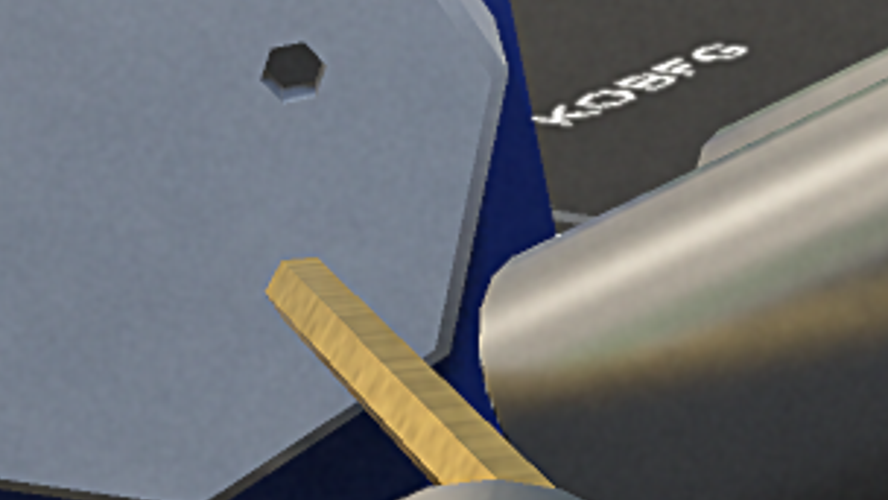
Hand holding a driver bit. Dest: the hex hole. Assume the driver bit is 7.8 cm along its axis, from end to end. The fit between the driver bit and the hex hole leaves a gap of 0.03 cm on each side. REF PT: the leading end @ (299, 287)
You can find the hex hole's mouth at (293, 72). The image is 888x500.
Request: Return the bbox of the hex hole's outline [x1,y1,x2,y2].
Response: [261, 42, 325, 102]
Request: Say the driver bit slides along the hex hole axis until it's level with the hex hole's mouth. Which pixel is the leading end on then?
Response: (299, 86)
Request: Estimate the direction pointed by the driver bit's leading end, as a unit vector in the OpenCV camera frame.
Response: [-0.39, -0.14, 0.91]
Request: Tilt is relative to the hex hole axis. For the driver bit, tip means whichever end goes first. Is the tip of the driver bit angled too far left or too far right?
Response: Too far left
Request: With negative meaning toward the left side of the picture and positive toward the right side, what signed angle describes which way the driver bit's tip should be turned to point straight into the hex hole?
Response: +13°
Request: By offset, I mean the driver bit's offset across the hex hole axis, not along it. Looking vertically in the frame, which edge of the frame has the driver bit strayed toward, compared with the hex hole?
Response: The bottom edge
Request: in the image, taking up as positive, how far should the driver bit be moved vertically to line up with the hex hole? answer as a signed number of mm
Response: +1.0 mm
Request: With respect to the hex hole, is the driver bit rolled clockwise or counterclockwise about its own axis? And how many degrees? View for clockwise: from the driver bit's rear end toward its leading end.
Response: clockwise, 11 degrees
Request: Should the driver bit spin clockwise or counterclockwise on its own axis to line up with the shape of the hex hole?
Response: counterclockwise
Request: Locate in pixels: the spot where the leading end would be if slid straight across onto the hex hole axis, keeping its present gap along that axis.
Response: (292, 269)
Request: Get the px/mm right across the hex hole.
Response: 15.5
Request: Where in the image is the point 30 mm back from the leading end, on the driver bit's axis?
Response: (458, 451)
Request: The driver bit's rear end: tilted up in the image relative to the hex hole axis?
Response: yes
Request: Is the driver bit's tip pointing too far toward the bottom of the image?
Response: Yes
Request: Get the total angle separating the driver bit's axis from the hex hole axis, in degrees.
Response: 14 degrees
